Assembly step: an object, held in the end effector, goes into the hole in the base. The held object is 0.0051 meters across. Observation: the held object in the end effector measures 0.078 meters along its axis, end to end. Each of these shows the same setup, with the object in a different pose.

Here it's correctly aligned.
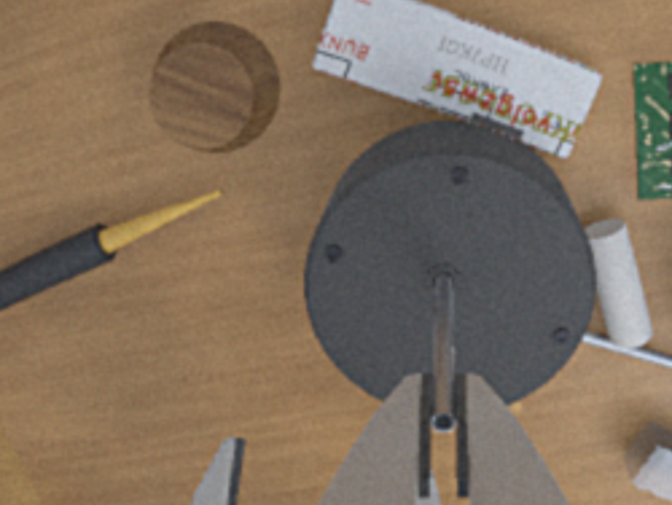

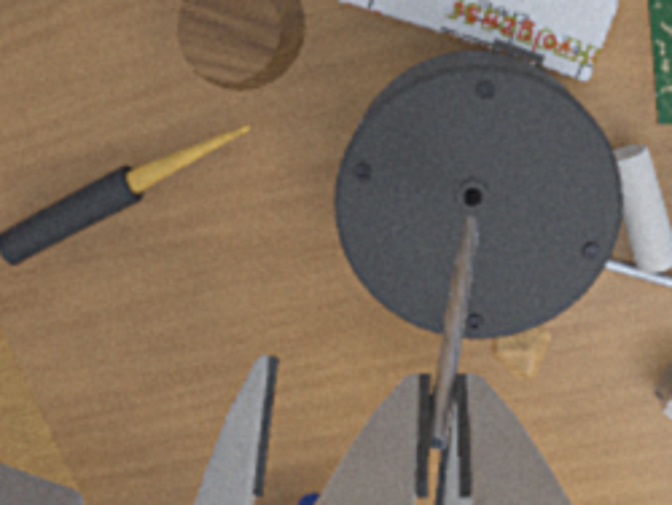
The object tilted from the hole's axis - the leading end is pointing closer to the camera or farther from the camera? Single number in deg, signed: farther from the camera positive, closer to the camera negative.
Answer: -19
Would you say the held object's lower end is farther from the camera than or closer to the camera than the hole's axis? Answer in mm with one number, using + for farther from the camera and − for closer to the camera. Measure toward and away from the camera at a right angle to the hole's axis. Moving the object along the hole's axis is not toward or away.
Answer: 3.0
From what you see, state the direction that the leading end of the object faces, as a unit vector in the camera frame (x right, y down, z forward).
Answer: [0.12, -0.74, 0.66]

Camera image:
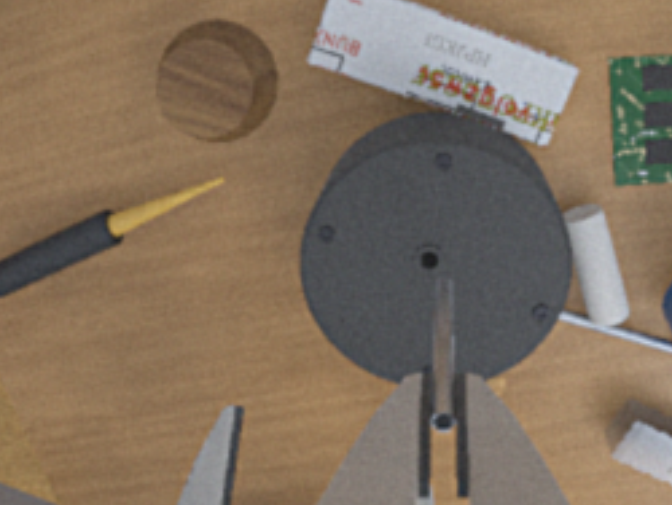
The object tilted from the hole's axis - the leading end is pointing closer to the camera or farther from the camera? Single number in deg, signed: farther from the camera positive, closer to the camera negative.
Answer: 1
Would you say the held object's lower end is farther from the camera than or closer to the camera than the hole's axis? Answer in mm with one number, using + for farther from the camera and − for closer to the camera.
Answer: -0.2
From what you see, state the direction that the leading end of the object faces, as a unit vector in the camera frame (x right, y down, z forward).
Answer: [0.00, -0.47, 0.88]

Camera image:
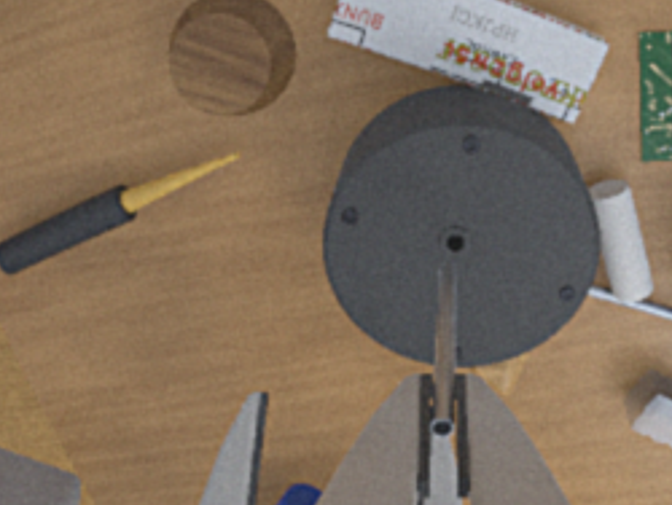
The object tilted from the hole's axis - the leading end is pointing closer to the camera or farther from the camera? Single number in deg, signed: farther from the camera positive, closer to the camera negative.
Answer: 1
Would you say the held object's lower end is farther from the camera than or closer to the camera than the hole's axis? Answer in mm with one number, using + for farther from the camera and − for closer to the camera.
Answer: 0.0
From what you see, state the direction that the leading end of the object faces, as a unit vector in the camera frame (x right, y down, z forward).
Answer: [0.02, -0.54, 0.84]

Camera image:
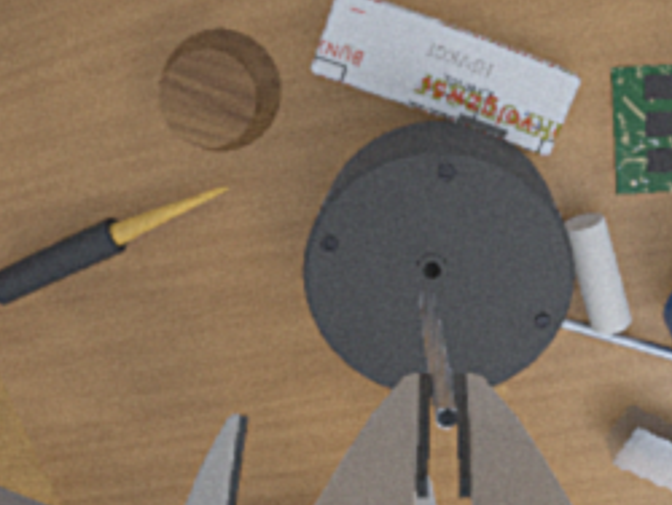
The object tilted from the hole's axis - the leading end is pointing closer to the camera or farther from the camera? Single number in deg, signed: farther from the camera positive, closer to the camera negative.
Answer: 4
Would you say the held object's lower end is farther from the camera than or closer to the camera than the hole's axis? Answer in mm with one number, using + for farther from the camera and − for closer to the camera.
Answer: 0.1
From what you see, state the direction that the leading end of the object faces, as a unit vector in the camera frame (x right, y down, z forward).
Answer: [-0.08, -0.42, 0.91]

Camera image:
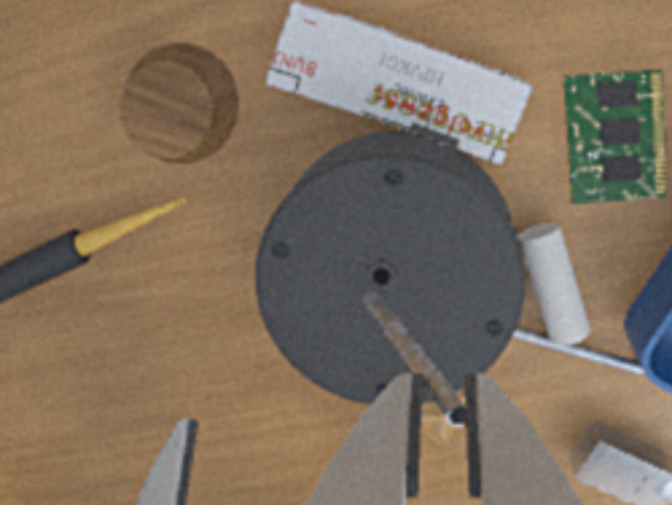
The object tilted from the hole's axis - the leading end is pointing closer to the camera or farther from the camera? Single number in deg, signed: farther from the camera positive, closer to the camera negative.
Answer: 6
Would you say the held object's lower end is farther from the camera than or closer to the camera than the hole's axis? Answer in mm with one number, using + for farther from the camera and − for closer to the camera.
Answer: -0.4
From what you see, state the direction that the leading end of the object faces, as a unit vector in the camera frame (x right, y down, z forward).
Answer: [-0.32, -0.39, 0.86]

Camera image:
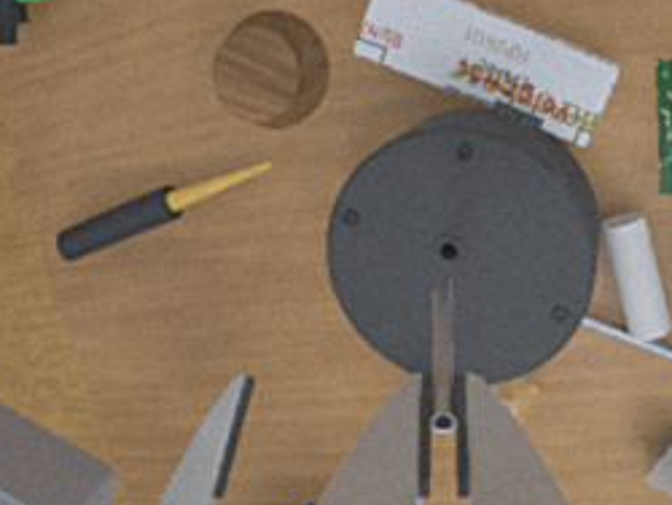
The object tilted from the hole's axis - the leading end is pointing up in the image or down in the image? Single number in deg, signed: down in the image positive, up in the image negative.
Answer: -2
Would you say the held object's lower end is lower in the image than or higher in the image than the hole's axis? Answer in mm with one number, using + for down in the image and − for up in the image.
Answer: 3.2
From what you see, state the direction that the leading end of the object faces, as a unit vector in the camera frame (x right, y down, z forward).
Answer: [0.00, -0.48, 0.88]
